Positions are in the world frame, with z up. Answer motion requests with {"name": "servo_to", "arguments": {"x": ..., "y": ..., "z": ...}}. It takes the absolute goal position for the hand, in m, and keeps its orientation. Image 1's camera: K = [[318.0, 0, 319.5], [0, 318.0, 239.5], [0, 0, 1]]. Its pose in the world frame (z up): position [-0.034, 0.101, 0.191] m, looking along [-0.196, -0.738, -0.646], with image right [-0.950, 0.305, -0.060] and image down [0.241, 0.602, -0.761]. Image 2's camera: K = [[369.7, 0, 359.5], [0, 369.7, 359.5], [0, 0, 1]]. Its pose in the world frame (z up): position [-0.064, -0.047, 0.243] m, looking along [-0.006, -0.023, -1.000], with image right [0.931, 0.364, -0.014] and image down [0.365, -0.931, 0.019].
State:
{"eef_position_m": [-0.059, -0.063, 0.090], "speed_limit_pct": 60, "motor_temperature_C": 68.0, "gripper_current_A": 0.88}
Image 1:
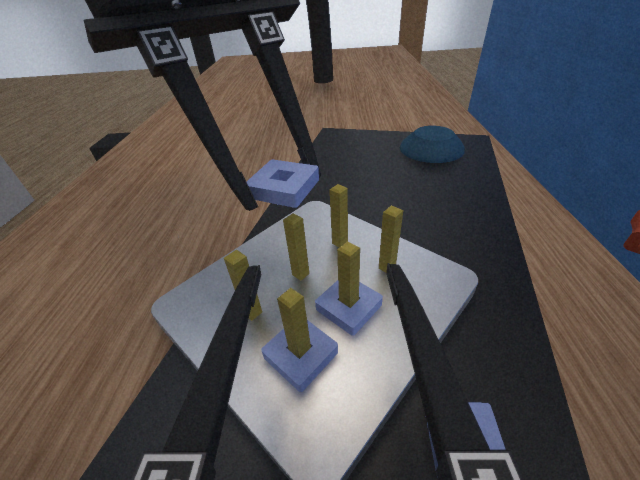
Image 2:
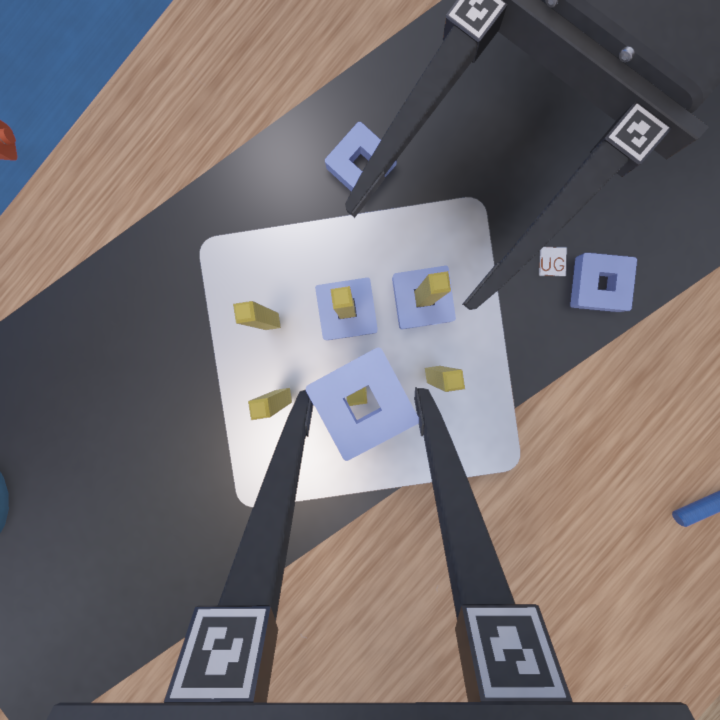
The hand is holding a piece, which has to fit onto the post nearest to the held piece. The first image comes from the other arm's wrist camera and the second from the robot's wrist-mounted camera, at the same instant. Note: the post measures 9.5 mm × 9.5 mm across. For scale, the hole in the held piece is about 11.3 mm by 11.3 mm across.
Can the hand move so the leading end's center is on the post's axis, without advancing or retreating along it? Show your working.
Now at [-0.059, -0.063, 0.090]
Move by [-0.003, -0.001, 0.000]
x: -0.059 - 0.003 = -0.062
y: -0.063 - 0.001 = -0.064
z: 0.090 + 0.000 = 0.090
So: {"name": "servo_to", "arguments": {"x": -0.062, "y": -0.064, "z": 0.090}}
